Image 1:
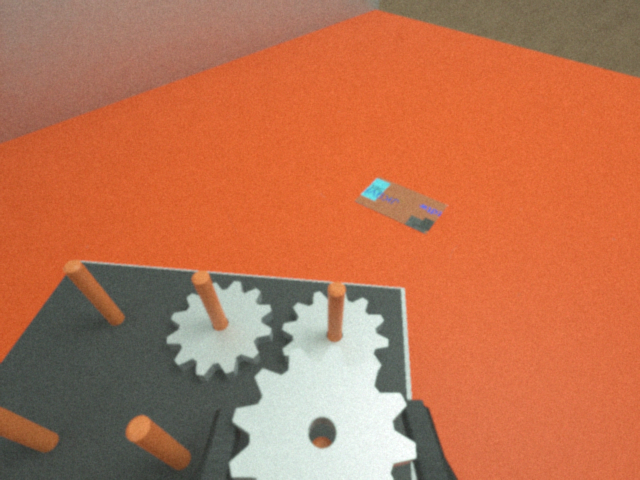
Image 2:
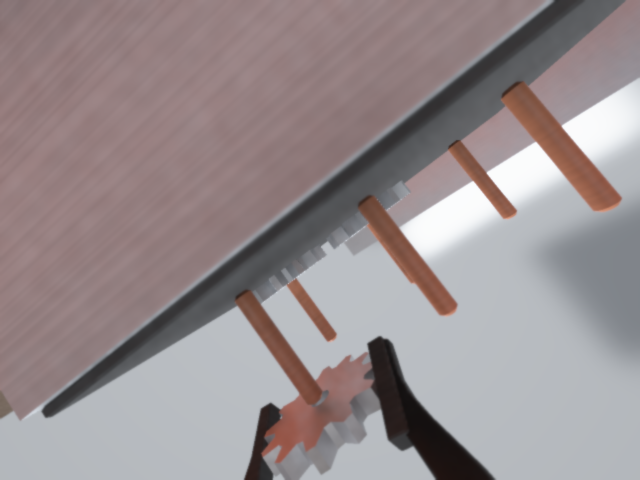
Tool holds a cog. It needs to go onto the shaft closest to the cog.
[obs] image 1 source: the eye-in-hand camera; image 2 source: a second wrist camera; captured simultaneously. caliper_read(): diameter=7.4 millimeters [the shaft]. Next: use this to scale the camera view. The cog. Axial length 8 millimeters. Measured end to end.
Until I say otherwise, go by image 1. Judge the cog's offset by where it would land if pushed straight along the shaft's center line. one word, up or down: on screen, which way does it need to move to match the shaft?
down
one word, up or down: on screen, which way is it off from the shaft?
up
